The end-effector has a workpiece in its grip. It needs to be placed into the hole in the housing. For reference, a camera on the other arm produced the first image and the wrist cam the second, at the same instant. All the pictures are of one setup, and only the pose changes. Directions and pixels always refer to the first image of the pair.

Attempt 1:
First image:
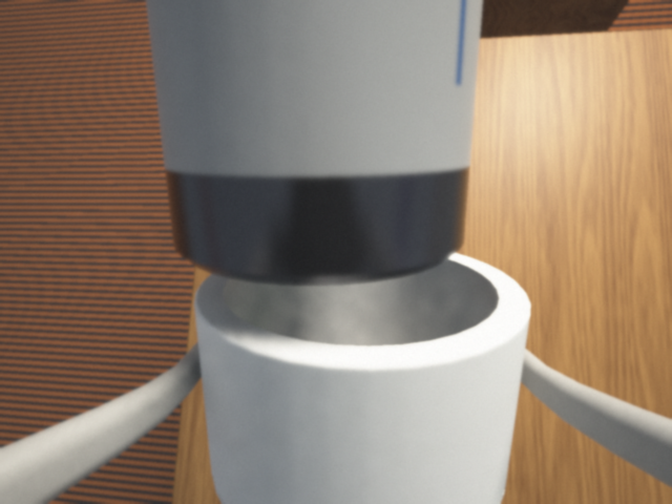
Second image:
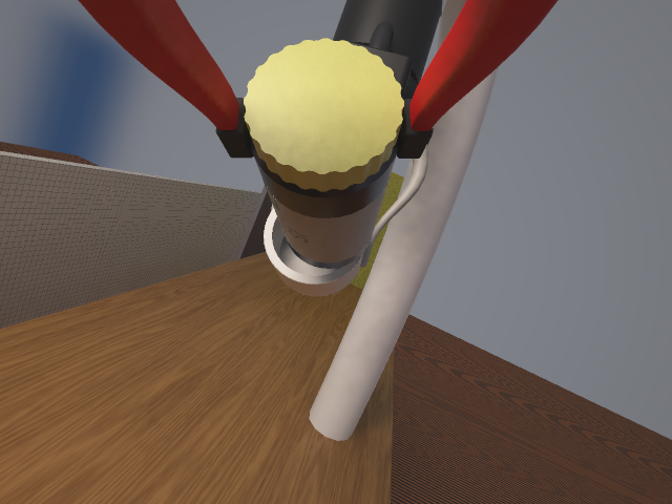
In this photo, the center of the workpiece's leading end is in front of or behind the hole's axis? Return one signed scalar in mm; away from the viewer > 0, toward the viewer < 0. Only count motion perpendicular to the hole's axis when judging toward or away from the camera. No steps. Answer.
-4

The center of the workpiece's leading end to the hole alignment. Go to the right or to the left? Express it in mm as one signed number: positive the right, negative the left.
8
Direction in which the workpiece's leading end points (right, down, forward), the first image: [0.01, 0.97, 0.26]

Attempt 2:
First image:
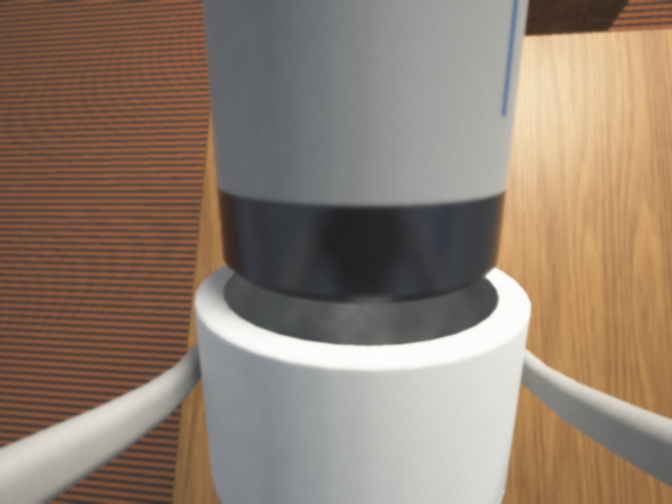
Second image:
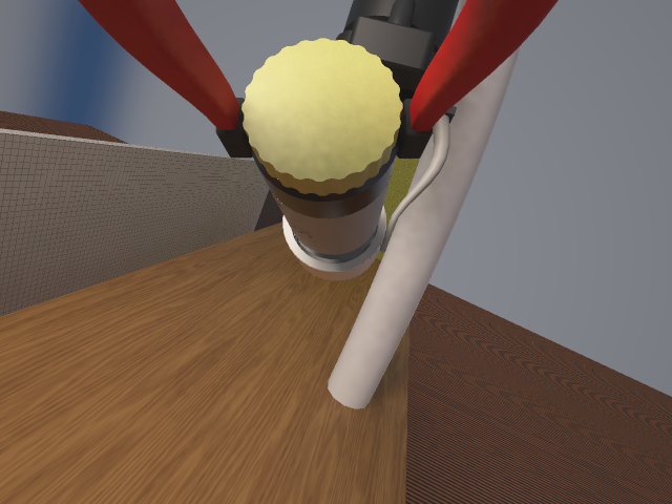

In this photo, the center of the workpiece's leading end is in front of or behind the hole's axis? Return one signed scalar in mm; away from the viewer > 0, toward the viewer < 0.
0

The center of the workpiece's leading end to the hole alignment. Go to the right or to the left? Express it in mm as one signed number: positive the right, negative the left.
0
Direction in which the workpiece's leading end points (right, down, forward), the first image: [0.00, 0.96, 0.28]

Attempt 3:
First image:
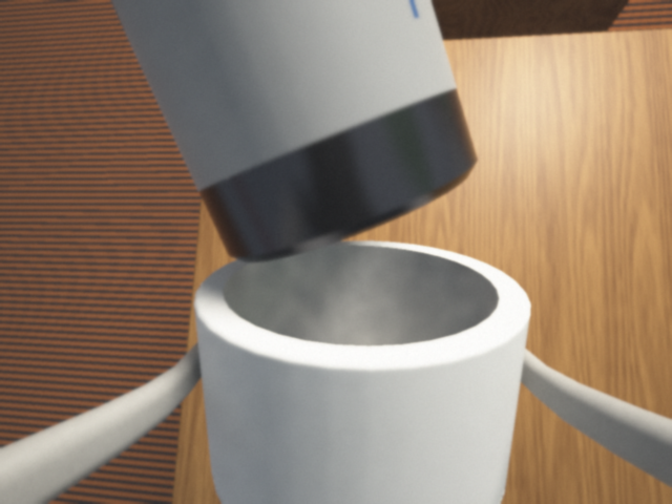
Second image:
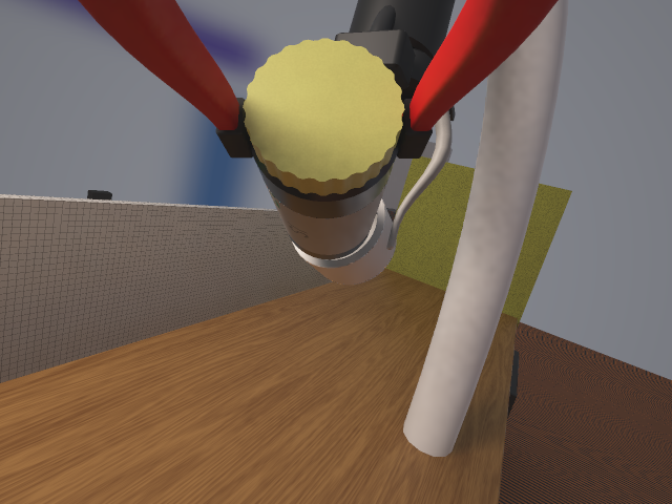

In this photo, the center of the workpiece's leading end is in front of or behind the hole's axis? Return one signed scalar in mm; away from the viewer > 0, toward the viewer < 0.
5

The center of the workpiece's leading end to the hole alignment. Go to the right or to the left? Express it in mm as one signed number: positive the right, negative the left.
2
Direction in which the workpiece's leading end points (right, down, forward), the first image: [0.36, 0.91, 0.22]

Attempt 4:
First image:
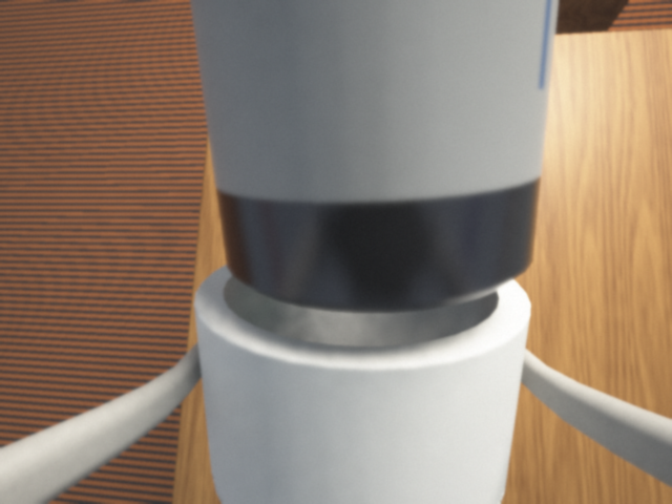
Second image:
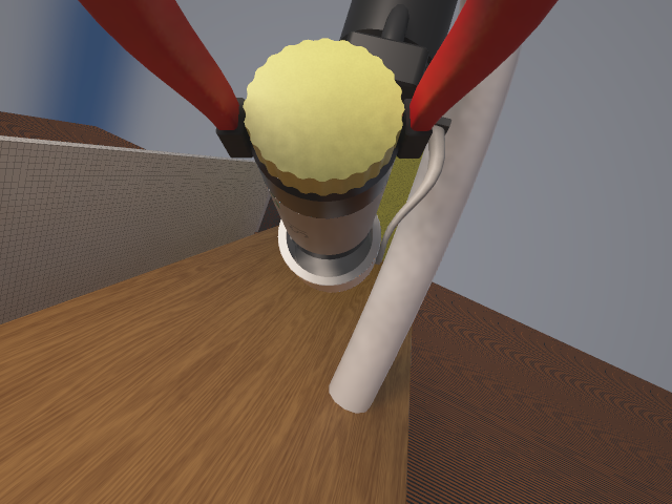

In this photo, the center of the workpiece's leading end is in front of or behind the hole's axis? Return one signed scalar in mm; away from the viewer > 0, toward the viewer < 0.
-8

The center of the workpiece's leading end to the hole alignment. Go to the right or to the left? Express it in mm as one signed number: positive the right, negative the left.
-3
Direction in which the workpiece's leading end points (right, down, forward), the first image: [0.05, 0.95, 0.30]

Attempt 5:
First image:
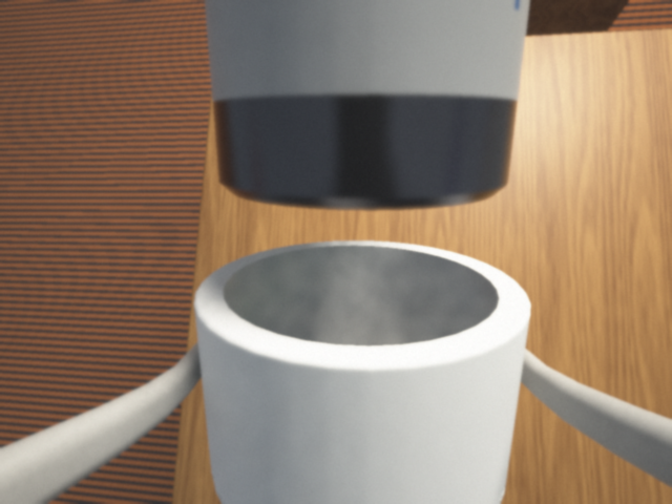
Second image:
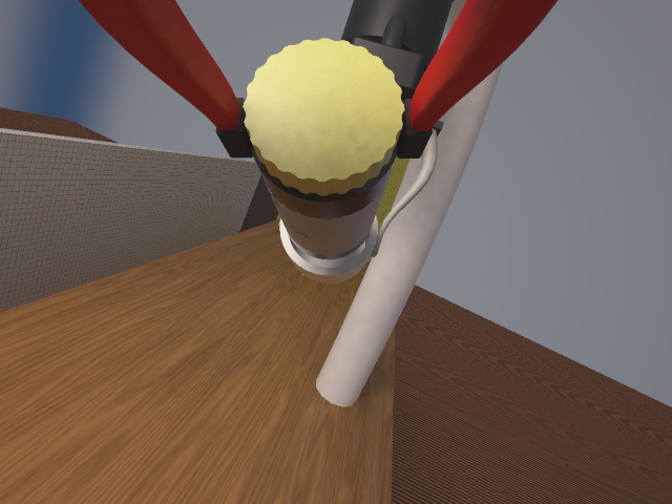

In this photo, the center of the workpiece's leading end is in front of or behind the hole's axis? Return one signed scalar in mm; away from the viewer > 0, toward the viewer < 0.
0

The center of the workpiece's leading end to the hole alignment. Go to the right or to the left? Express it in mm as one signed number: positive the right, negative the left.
0
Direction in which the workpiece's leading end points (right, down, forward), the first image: [0.00, 0.96, 0.28]
